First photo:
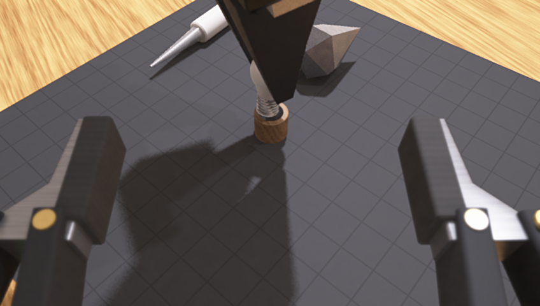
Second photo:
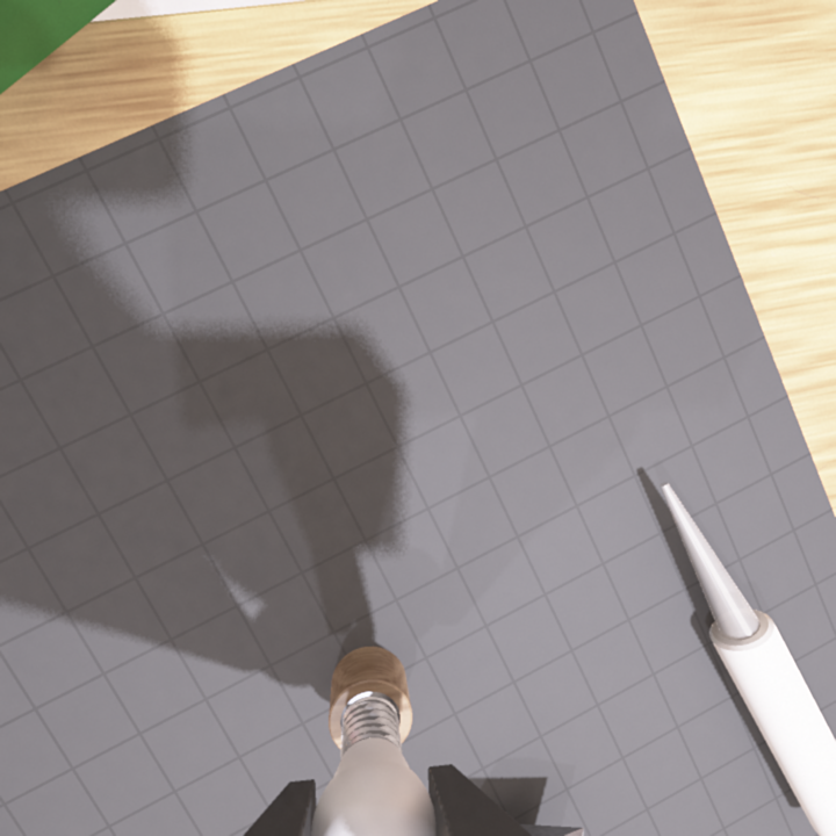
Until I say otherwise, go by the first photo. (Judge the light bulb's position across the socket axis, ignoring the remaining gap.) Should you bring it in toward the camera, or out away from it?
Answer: Out away from it
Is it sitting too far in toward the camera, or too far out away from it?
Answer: Too far in toward the camera
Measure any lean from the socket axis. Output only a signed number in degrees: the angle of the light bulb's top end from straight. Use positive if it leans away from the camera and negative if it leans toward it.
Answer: 2
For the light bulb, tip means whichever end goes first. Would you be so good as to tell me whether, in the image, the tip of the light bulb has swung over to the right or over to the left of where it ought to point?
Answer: It has swung 5° over to the left.
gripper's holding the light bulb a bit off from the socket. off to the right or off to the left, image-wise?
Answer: to the left
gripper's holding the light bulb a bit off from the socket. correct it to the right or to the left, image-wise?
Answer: to the right
